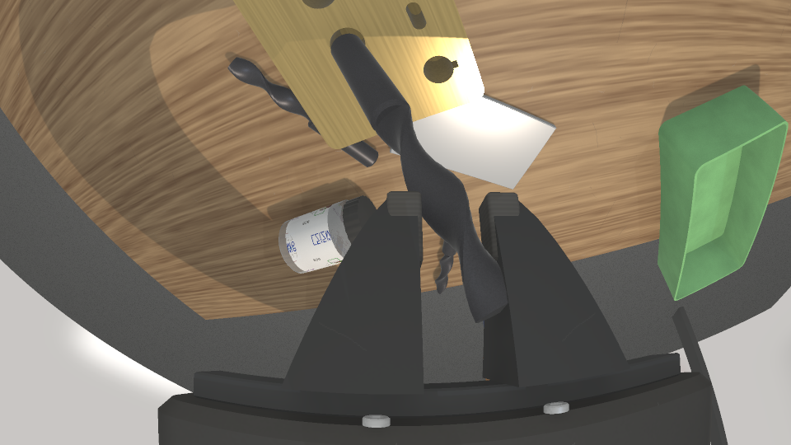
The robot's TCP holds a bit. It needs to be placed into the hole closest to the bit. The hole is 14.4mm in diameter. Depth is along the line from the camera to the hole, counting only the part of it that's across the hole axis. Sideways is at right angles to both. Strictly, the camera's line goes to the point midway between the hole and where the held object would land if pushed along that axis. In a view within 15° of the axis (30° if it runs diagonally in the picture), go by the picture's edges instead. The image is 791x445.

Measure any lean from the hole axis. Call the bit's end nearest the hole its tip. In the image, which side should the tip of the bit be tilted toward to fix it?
Right
